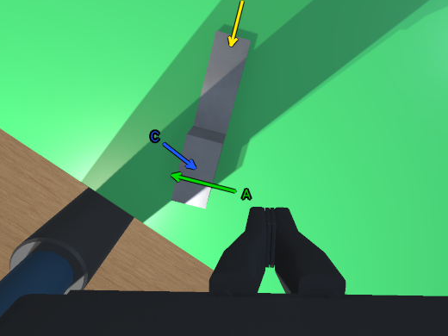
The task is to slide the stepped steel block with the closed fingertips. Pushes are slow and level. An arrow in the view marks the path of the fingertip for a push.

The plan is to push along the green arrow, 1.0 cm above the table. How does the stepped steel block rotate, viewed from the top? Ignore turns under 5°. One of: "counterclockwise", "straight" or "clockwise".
clockwise
